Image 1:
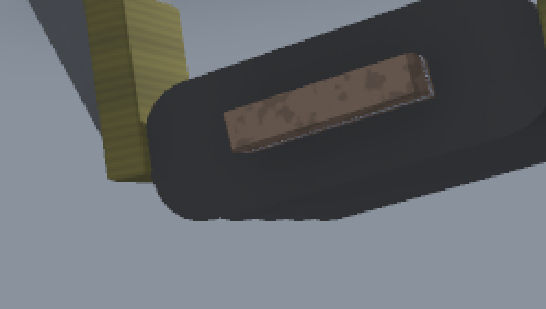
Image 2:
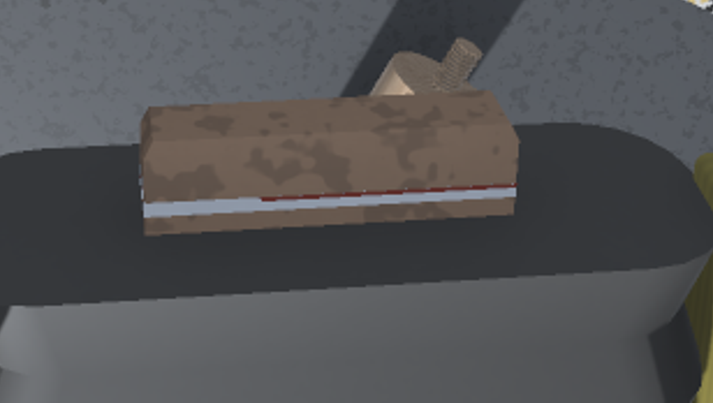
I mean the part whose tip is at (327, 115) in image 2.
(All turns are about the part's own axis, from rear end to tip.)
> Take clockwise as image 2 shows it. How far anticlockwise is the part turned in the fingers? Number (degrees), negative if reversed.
+6

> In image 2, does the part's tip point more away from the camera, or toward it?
Toward

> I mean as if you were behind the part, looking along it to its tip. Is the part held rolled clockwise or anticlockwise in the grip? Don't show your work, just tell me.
Clockwise

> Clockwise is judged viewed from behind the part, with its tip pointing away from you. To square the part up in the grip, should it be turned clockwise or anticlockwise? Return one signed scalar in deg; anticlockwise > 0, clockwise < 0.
+6

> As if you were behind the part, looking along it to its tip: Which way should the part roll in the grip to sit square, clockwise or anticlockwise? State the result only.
Anticlockwise
